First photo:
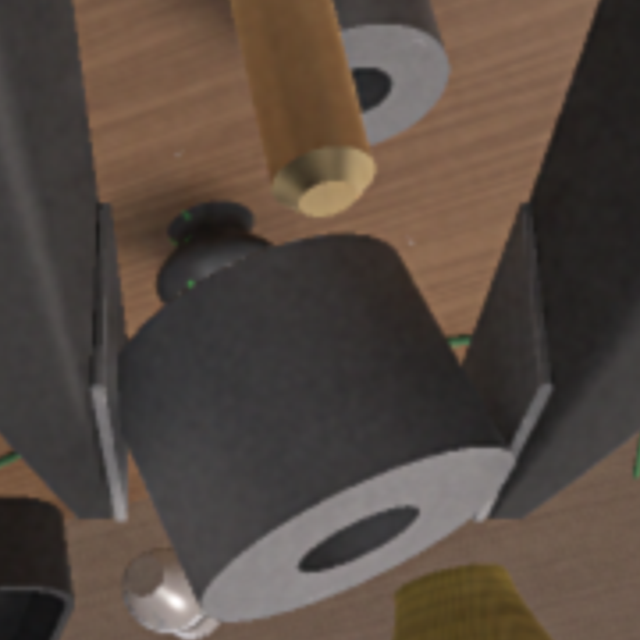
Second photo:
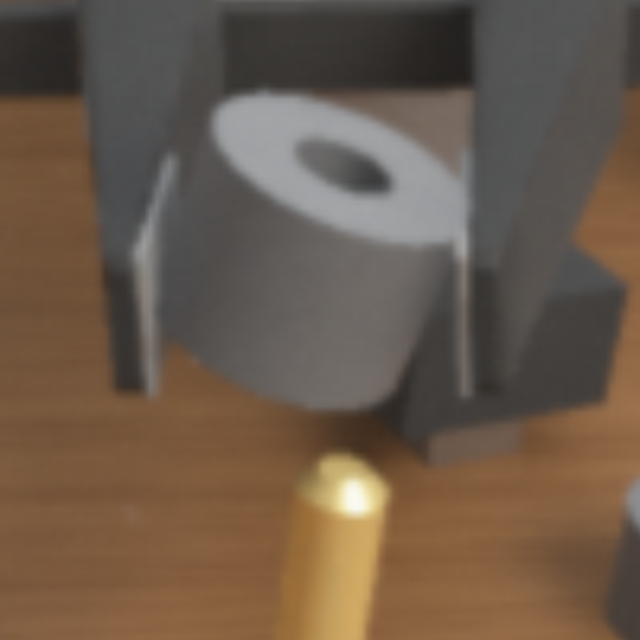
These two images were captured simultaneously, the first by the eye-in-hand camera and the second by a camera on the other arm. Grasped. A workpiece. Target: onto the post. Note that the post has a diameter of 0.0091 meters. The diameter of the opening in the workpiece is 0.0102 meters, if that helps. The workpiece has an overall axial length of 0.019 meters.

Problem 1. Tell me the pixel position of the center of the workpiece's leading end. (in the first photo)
x=255, y=335
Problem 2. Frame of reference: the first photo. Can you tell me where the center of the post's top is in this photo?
x=327, y=199
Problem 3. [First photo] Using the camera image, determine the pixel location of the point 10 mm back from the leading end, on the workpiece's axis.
x=307, y=439
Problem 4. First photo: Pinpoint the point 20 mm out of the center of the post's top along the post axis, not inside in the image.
x=376, y=405
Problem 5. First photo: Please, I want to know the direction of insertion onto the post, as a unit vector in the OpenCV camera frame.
[-0.17, -0.91, 0.37]
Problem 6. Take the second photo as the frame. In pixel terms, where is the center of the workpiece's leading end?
x=273, y=331
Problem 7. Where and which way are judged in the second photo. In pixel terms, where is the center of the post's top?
x=344, y=470
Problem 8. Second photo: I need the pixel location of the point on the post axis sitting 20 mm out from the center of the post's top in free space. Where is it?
x=370, y=292
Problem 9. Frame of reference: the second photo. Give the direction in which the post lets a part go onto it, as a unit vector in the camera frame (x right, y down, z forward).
[-0.11, 0.88, 0.46]
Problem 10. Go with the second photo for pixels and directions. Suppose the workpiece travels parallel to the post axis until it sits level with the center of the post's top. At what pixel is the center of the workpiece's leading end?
x=258, y=446
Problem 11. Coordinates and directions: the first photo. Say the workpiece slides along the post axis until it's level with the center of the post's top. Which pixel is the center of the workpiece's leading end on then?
x=227, y=198
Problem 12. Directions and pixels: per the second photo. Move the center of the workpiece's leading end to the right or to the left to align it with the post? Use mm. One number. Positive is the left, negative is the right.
-9
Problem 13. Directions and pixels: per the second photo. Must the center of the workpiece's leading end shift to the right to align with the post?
Yes
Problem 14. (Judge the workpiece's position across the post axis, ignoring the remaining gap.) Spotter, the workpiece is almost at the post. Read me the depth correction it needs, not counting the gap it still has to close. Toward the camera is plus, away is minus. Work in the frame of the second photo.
+2 mm
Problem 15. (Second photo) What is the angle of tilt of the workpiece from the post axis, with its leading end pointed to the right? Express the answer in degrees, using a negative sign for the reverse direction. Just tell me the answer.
-14
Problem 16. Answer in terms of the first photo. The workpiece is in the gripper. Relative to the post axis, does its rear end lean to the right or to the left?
Right
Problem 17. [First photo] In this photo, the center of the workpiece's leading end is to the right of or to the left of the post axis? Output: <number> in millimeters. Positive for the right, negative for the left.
-8
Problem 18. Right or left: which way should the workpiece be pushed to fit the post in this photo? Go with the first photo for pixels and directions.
It should be pushed to the right.
